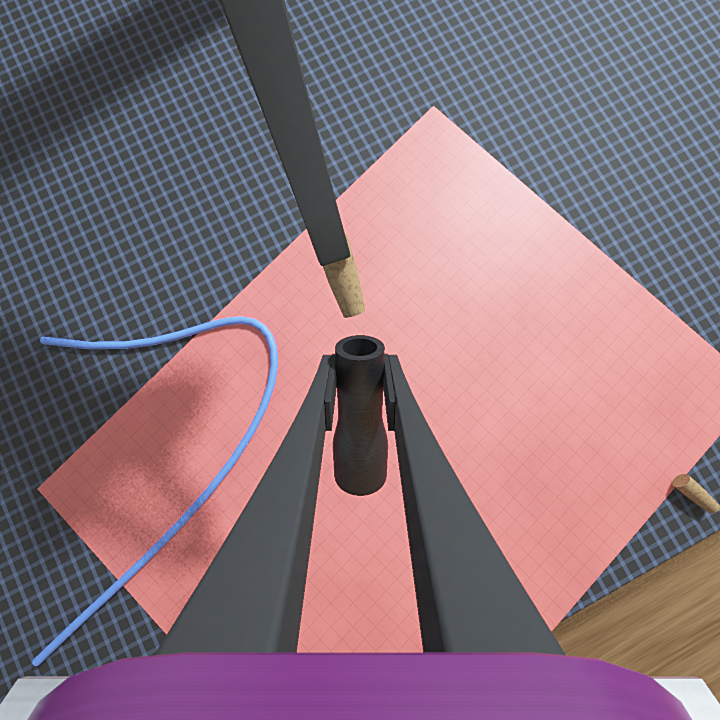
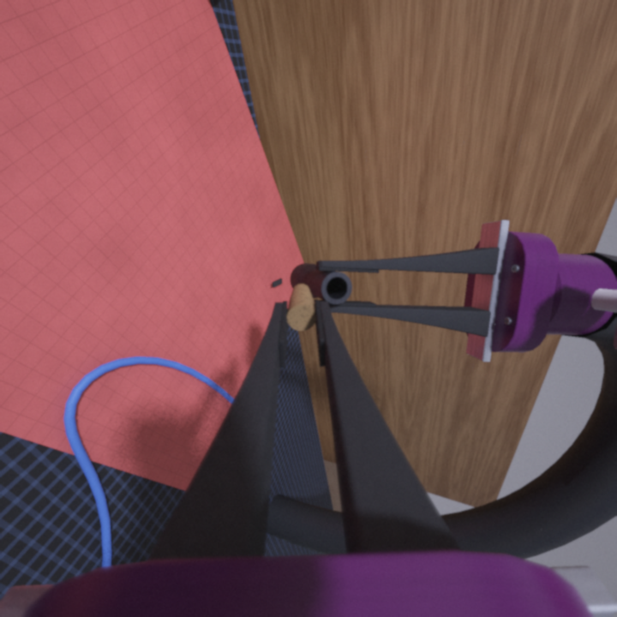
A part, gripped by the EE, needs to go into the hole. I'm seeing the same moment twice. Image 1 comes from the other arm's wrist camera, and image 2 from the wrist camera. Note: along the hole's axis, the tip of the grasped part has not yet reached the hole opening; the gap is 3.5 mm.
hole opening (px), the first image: [359, 346]
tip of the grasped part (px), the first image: [354, 313]
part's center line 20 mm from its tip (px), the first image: [340, 270]
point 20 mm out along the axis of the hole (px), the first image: [359, 300]
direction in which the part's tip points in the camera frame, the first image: [0.29, 0.90, 0.32]
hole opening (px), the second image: [337, 288]
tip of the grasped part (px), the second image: [301, 291]
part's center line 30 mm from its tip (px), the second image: [301, 315]
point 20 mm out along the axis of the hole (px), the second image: [349, 291]
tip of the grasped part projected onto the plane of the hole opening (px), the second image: [299, 291]
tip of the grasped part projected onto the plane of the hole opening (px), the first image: [354, 320]
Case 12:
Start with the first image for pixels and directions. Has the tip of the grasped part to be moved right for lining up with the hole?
yes
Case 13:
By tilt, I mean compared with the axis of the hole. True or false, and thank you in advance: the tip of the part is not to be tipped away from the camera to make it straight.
False
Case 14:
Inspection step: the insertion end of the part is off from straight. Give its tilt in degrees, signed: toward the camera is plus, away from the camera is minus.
13°
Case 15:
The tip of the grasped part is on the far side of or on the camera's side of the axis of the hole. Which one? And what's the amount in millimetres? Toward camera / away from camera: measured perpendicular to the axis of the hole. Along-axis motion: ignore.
far side, 23.5 mm
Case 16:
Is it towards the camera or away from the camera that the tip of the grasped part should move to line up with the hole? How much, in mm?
towards, 23.5 mm
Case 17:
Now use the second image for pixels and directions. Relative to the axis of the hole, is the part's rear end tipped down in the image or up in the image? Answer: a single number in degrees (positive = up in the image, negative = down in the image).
-20
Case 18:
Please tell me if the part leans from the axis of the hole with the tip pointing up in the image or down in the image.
up
